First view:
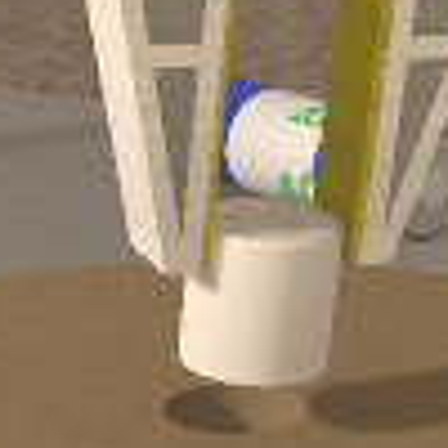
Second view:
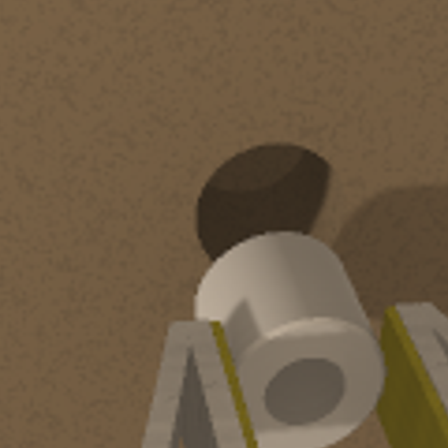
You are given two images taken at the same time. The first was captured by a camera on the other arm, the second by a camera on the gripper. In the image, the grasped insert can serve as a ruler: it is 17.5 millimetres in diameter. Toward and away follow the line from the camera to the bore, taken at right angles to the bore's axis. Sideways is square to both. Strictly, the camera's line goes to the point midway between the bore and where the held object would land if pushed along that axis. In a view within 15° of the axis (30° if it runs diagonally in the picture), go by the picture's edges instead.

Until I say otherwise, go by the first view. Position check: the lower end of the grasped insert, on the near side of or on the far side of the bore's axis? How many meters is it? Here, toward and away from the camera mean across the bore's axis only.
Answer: Near side, 0.006 m

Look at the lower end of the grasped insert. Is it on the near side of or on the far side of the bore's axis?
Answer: Near side

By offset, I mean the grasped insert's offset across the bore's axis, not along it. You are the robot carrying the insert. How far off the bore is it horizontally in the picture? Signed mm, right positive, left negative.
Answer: +2 mm

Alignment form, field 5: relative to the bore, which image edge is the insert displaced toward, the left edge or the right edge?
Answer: Right edge

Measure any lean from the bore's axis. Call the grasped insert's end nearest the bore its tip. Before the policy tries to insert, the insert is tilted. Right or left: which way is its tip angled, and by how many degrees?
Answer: Left, 5.0 degrees

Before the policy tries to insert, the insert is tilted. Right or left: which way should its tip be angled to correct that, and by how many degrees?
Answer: Right, 5.0 degrees

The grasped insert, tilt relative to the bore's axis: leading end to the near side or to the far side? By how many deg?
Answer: Far side, 0.7 degrees
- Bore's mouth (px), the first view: [235, 408]
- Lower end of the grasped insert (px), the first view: [251, 359]
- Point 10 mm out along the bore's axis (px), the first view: [236, 330]
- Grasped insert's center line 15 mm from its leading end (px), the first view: [265, 238]
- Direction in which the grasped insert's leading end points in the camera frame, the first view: [-0.03, 0.88, 0.47]
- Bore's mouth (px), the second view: [270, 213]
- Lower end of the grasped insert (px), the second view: [271, 299]
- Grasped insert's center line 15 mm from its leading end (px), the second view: [300, 379]
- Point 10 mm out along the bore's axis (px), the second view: [283, 256]
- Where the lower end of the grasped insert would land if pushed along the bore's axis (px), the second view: [261, 262]
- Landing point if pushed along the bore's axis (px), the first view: [250, 425]

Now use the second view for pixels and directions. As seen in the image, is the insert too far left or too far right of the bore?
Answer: Too far left

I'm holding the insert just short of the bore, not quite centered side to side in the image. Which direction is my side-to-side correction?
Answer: Rightward.
